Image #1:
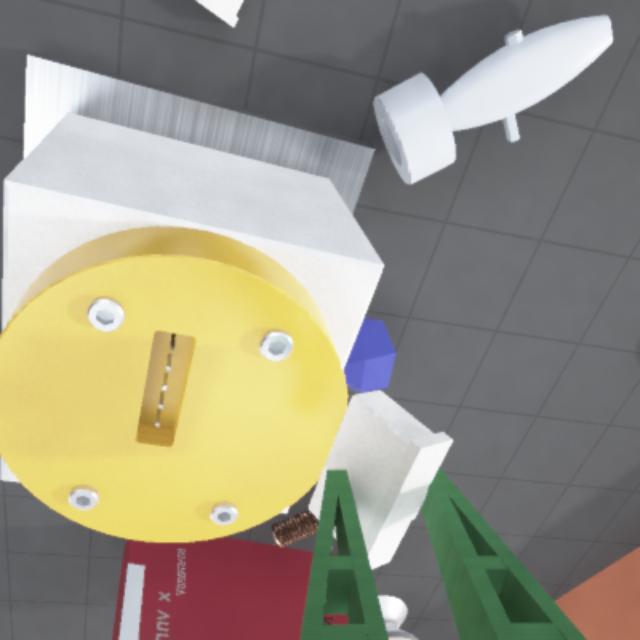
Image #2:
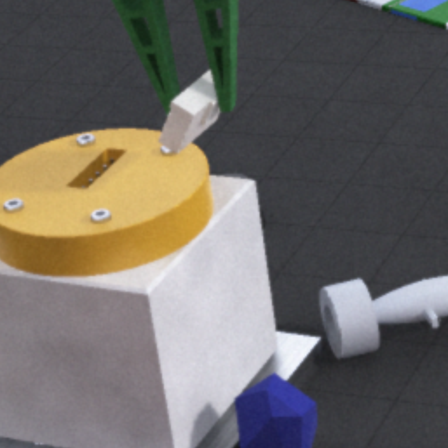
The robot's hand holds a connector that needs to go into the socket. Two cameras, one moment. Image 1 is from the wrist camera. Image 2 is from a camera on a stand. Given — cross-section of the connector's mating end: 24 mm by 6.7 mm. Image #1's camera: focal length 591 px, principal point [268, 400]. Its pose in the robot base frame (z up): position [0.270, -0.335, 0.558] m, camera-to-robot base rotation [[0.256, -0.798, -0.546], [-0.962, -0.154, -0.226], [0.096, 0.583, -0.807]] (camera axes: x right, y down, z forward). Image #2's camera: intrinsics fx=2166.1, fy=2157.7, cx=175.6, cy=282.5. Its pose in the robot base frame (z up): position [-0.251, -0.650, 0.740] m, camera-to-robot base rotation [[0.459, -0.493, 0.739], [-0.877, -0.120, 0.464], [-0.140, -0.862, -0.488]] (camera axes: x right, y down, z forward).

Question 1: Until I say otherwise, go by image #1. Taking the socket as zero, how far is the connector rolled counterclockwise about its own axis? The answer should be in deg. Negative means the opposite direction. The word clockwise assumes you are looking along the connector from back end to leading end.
-1

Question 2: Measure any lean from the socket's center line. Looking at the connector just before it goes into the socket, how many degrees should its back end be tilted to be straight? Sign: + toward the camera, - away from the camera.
+8°

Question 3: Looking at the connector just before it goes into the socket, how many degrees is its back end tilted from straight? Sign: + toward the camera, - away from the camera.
-8°

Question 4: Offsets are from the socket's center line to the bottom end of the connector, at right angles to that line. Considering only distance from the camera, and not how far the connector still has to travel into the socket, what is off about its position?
It is too far from the camera

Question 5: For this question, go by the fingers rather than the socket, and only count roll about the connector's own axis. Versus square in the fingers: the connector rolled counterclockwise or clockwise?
clockwise

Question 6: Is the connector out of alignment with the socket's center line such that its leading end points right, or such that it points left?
left

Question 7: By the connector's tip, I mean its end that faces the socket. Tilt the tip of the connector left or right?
Right

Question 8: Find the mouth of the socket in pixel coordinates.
[164, 392]

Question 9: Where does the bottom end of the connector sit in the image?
[342, 451]

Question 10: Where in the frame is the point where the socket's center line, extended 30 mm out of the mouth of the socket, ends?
[153, 520]

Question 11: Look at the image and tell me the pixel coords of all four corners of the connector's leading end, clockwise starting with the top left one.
[351, 393], [381, 388], [334, 499], [306, 508]

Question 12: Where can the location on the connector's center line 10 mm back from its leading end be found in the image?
[382, 490]

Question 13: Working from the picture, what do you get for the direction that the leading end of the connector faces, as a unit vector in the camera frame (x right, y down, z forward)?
[-0.55, -0.55, 0.62]

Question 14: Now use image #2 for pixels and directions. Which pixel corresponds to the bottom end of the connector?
[187, 130]

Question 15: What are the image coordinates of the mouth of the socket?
[96, 168]

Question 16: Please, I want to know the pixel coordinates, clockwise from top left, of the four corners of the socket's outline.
[65, 186], [106, 147], [128, 150], [86, 189]

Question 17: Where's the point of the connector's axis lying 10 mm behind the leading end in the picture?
[199, 103]

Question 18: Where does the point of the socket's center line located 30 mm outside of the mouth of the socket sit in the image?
[79, 72]

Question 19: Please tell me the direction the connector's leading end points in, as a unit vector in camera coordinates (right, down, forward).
[-0.31, 0.72, 0.62]

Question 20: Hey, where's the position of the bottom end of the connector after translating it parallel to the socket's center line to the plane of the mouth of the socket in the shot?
[193, 173]

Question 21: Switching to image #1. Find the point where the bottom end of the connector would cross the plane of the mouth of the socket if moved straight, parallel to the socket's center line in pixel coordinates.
[328, 404]

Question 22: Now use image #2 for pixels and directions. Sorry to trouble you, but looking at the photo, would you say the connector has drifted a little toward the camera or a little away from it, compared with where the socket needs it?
toward

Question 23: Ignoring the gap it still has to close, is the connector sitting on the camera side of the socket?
Yes

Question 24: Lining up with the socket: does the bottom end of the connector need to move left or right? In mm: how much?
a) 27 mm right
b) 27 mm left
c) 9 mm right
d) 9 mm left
b
